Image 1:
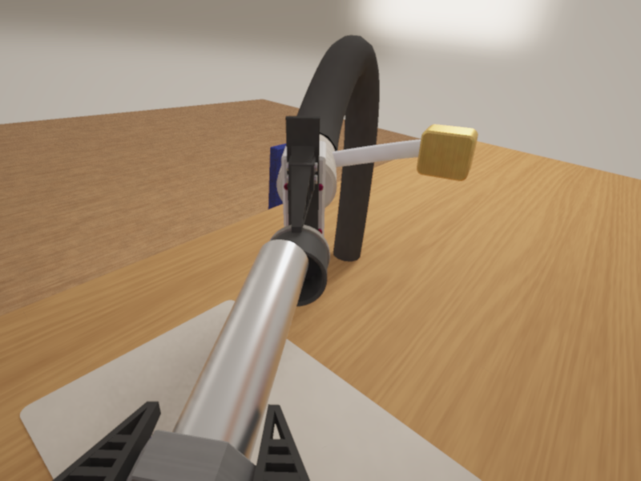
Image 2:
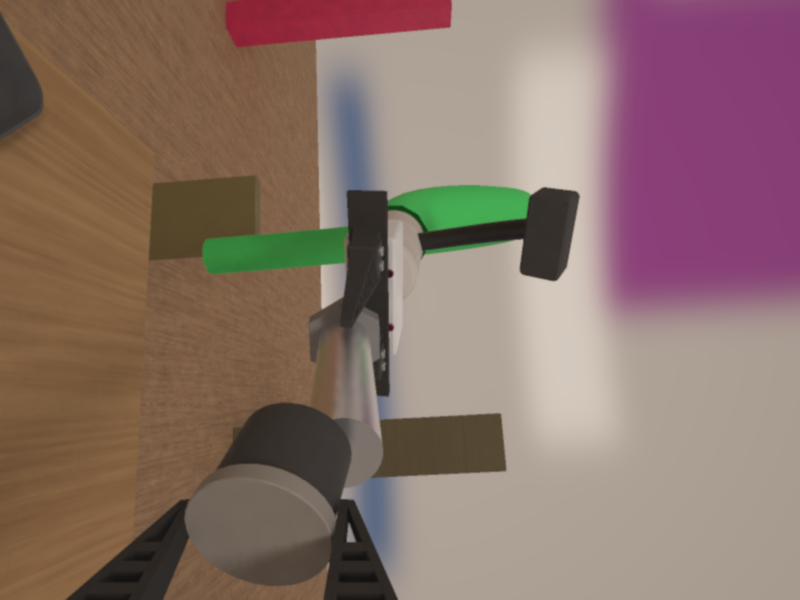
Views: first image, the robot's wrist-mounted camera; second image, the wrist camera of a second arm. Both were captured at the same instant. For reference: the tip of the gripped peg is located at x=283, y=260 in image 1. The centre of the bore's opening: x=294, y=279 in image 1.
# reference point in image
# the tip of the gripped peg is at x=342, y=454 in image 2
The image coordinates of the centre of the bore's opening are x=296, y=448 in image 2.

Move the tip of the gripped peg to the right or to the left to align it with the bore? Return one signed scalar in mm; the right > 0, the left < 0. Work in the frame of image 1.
7.0
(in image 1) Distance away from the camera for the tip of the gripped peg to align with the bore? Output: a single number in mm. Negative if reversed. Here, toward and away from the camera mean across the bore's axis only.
11.3
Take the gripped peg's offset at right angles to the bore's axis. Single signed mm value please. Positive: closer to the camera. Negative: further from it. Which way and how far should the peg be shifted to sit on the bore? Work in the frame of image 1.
-11.3
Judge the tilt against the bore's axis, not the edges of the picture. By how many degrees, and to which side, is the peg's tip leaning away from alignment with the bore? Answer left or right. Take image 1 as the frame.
5.9 degrees, right
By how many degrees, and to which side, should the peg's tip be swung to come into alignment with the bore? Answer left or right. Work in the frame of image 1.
5.9 degrees, left
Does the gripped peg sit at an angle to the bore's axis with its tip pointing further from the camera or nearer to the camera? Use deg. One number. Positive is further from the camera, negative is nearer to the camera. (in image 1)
-13.4
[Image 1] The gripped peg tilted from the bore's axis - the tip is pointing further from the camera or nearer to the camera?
Nearer
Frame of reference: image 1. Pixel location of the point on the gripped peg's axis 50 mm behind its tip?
x=250, y=345
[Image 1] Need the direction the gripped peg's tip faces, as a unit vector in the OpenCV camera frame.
[0.16, -0.58, 0.80]
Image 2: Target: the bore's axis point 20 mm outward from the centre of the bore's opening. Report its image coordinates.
x=314, y=405
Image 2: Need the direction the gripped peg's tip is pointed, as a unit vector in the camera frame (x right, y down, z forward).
[0.11, 0.28, -0.95]
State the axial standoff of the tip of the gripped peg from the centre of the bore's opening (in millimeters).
4.5 mm
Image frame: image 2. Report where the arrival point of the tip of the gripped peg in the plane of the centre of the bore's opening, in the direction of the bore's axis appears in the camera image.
x=339, y=464
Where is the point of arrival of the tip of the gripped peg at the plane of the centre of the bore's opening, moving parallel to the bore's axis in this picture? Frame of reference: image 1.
x=284, y=256
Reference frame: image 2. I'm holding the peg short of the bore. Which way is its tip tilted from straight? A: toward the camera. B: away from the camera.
A
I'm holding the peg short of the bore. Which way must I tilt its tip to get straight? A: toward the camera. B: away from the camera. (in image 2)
B
